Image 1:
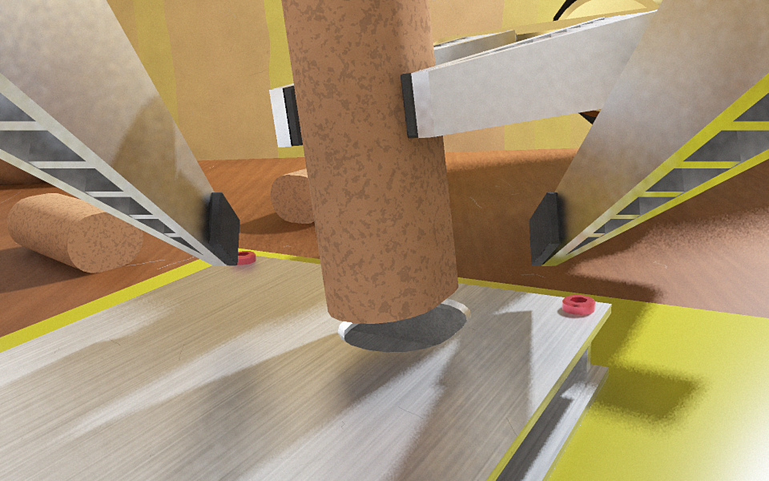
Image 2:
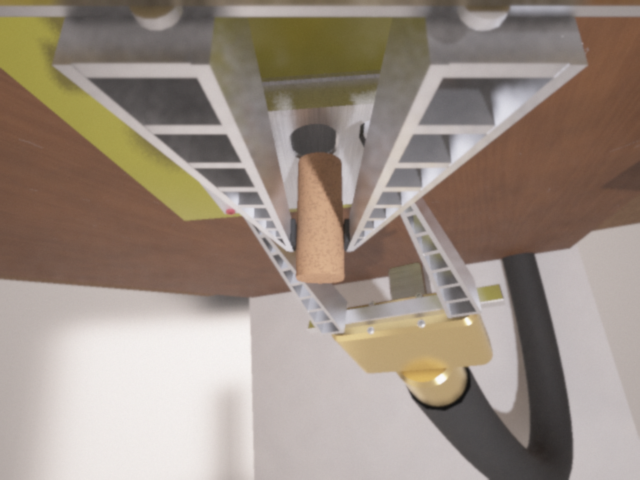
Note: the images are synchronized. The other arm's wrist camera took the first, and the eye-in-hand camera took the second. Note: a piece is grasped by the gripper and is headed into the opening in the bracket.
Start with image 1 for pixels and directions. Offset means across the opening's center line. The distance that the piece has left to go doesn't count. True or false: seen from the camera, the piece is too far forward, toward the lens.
True

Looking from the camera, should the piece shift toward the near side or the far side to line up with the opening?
Far side

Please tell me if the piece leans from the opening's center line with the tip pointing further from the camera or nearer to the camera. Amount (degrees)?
2° nearer

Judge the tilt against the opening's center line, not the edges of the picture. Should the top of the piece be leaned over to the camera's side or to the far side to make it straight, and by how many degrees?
To the camera's side, 2 degrees.

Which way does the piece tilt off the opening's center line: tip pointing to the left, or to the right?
right

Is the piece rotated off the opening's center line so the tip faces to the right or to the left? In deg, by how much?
5° right

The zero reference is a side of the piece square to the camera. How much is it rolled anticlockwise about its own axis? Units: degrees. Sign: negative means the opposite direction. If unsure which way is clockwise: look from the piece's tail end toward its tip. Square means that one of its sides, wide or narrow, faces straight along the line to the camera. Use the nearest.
-31

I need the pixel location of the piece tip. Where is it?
(394, 296)

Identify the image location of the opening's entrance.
(405, 321)

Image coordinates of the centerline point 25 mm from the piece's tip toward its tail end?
(378, 167)

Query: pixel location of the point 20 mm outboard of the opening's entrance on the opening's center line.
(402, 227)

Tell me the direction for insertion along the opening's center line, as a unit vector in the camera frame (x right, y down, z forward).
[0.04, 0.96, 0.27]

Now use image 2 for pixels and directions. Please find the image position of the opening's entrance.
(313, 143)

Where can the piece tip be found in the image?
(319, 167)

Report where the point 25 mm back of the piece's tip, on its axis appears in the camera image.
(319, 214)

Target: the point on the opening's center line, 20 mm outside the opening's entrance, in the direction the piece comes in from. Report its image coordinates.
(317, 181)

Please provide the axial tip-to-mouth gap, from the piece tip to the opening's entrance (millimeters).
8.5

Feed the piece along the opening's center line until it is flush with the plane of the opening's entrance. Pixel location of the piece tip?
(318, 152)

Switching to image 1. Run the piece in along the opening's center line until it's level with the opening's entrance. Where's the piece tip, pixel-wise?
(396, 337)
